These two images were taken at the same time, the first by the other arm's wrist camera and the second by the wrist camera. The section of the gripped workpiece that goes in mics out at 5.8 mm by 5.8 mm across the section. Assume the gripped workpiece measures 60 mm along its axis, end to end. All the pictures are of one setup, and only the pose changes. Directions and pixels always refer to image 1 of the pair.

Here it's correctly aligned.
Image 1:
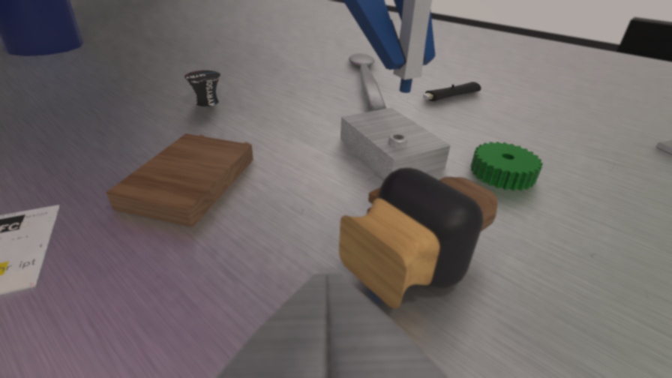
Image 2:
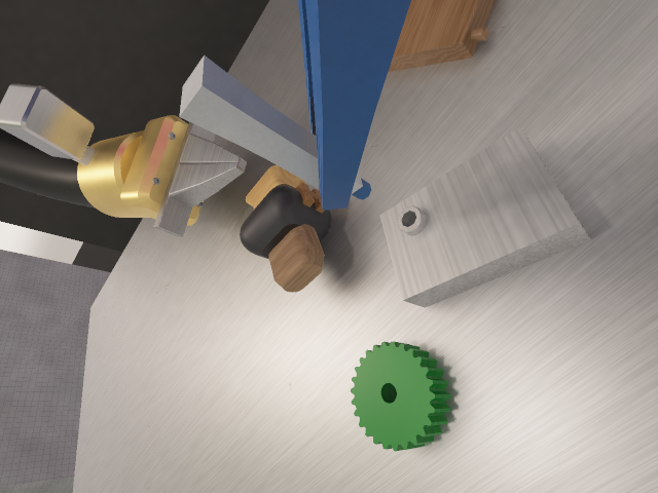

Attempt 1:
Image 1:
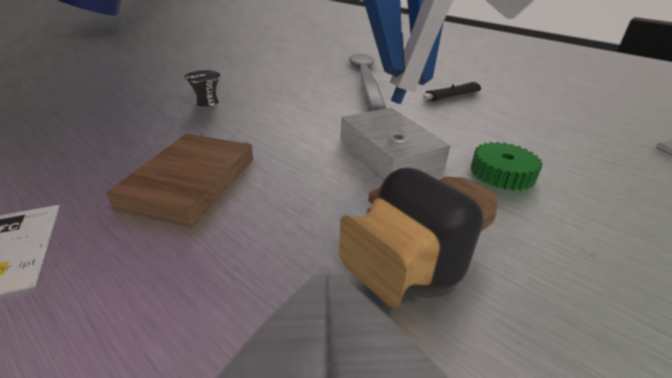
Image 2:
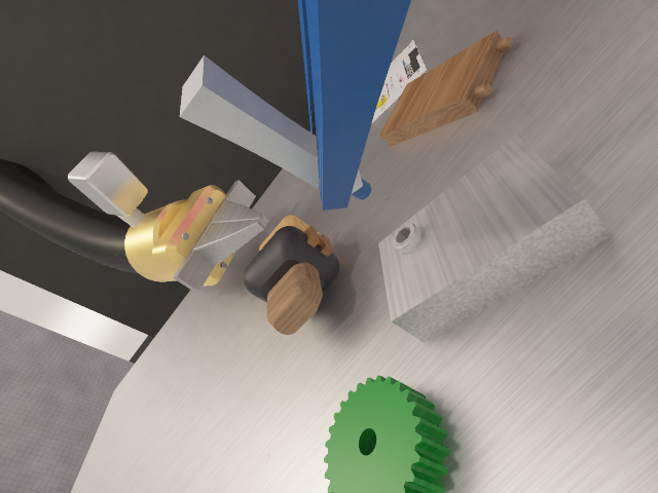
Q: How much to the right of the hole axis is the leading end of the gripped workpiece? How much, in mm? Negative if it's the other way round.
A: -4.0
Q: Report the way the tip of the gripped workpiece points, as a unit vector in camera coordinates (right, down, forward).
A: [-0.33, 0.86, 0.39]
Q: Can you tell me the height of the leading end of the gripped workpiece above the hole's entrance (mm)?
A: 20.6
